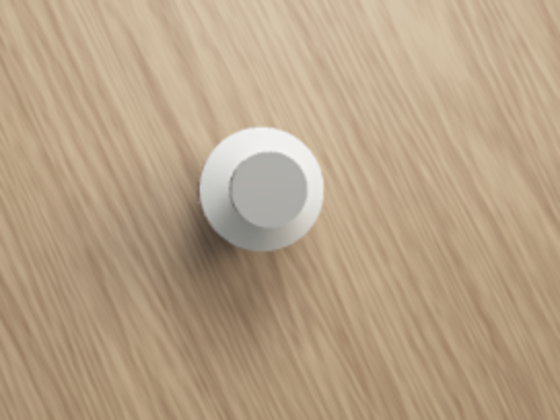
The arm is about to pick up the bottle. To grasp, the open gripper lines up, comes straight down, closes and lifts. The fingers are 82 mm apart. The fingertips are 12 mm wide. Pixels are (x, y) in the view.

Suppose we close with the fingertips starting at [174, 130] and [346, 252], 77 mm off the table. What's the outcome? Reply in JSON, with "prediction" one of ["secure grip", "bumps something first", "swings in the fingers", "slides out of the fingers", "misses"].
{"prediction": "secure grip"}
